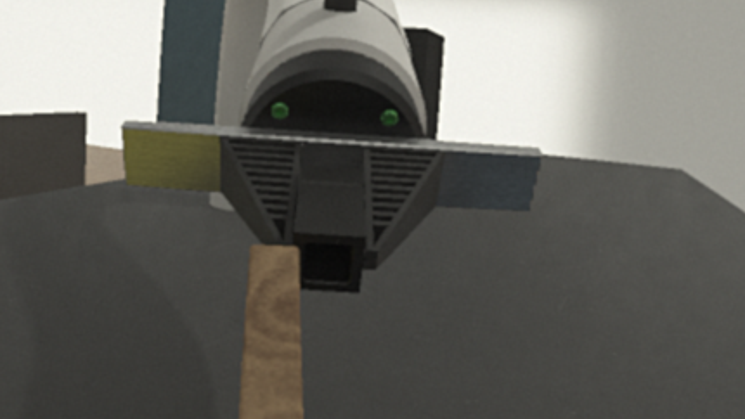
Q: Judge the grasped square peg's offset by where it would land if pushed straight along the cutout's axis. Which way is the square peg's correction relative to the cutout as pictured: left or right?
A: Right
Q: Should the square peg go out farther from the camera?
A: Yes
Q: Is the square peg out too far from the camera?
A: No
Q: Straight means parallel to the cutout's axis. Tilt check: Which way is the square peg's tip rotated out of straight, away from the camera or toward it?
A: The tip is rotated 3° toward the camera.
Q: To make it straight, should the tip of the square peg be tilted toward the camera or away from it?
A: The tip should be tilted 3° away from the camera.
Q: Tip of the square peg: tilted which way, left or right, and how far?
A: 5° to the left
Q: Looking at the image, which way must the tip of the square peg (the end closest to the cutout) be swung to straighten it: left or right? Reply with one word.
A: right
